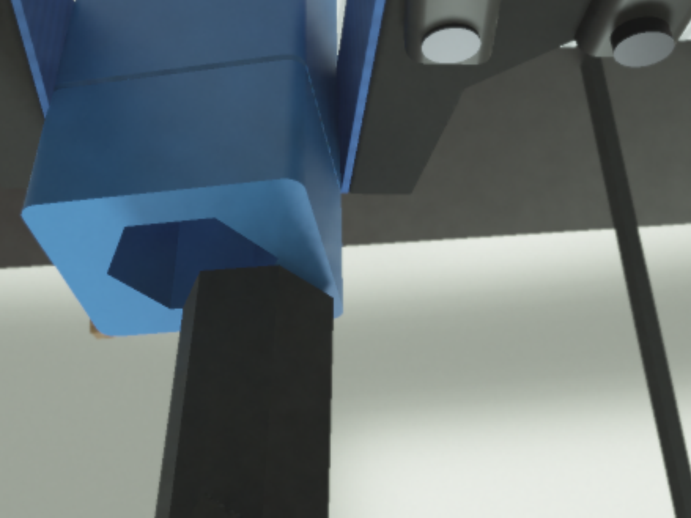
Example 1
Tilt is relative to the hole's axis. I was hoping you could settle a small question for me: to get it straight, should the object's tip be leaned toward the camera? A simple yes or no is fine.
No
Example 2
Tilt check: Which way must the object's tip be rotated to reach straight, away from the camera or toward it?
The tip must be rotated 2° away from the camera.
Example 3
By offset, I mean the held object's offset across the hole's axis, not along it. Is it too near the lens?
No
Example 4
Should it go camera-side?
Yes.
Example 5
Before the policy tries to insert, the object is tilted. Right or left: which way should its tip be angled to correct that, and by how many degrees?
Left, 2 degrees
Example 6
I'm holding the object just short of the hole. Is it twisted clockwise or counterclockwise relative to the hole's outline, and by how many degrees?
Counterclockwise, 2 degrees.
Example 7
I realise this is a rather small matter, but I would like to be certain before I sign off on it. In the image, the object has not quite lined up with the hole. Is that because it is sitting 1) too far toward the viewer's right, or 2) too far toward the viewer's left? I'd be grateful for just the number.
1
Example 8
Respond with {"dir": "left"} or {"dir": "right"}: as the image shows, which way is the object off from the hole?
{"dir": "right"}
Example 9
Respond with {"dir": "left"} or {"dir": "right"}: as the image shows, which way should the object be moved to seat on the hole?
{"dir": "left"}
